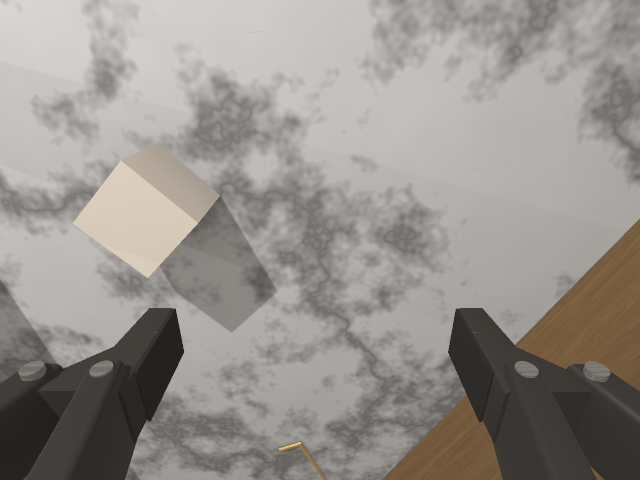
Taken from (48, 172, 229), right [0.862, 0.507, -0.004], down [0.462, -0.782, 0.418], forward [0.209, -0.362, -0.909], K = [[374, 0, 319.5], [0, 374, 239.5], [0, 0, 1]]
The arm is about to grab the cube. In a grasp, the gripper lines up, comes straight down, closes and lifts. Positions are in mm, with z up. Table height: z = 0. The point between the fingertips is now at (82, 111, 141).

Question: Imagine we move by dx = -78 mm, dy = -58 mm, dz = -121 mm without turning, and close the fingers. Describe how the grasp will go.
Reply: It's held firmly, and lifts cleanly.
